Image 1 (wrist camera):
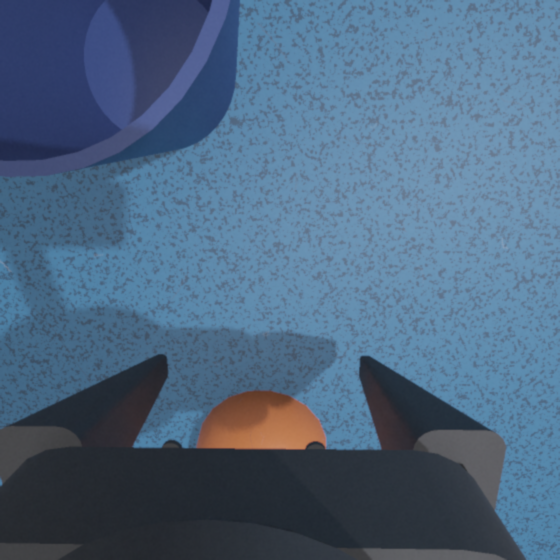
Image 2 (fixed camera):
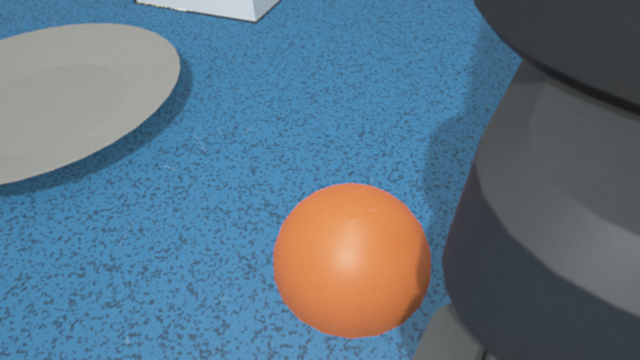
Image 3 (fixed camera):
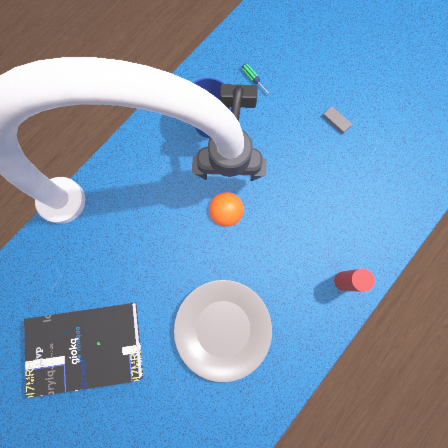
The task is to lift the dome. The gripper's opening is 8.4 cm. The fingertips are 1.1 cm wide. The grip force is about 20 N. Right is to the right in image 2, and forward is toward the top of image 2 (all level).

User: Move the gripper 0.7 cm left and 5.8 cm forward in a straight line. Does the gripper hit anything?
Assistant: Yes
